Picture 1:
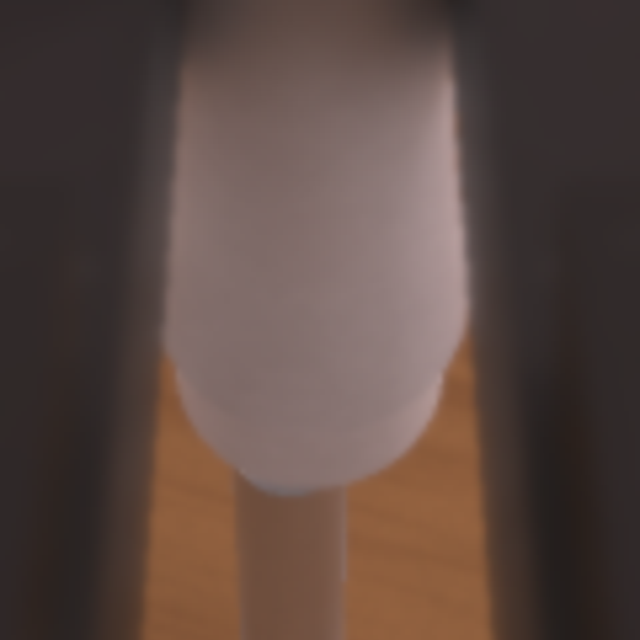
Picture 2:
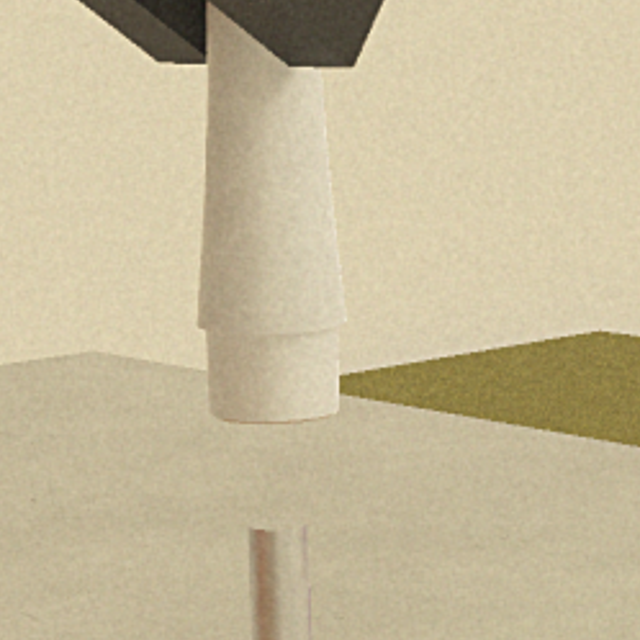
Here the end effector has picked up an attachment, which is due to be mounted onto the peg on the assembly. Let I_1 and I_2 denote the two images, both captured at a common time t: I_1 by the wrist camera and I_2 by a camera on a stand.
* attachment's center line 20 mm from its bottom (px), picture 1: (312, 158)
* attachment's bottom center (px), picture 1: (309, 366)
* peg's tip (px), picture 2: (277, 523)
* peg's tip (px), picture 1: (290, 440)
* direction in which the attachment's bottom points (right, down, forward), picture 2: [0.02, 0.99, 0.12]
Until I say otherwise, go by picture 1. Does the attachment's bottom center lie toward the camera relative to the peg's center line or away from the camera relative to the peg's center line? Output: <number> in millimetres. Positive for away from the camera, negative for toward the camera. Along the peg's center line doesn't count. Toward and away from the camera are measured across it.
-1
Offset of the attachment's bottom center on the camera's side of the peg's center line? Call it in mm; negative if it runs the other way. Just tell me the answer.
1
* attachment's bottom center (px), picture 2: (274, 412)
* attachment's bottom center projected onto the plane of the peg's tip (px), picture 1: (309, 455)
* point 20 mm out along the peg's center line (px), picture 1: (288, 255)
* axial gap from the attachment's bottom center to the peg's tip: 10 mm
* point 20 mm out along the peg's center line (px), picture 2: (269, 301)
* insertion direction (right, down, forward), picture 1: [0.00, 0.49, 0.87]
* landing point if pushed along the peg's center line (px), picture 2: (278, 526)
